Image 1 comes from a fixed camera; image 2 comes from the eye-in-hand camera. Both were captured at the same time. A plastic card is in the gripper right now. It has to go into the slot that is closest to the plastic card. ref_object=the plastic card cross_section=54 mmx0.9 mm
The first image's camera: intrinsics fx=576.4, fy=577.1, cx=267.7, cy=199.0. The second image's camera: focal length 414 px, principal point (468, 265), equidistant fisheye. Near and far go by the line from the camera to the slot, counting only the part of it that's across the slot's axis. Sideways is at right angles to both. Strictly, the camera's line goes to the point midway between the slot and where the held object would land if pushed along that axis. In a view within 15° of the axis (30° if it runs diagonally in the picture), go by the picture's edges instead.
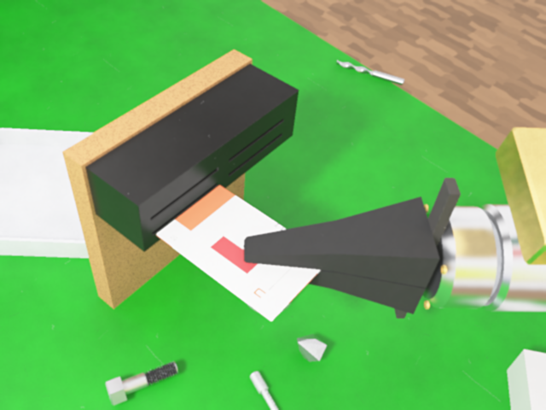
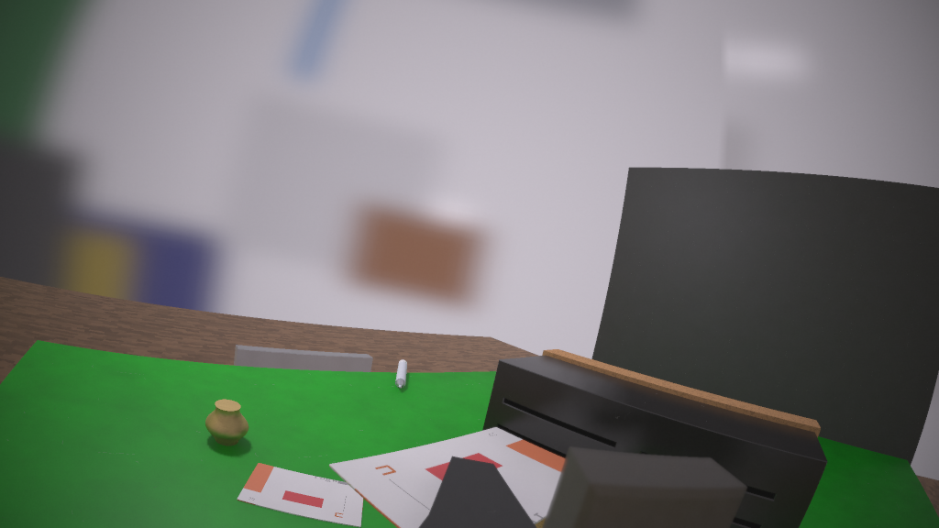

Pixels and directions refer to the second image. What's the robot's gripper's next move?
It's lined up and straight, so slide it straight in.
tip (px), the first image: (189, 209)
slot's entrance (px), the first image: (186, 207)
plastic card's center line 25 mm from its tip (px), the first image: (219, 230)
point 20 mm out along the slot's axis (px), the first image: (211, 224)
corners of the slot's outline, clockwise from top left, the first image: (153, 232), (217, 183), (217, 185), (153, 234)
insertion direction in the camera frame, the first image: [-0.77, -0.50, 0.39]
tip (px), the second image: (546, 451)
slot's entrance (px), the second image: (547, 449)
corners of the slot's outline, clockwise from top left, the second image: (498, 424), (605, 471), (603, 475), (497, 428)
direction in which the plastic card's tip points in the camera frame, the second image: [0.64, 0.14, 0.75]
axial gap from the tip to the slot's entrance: 1.8 mm
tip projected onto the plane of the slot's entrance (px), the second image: (548, 450)
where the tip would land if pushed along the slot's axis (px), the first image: (187, 207)
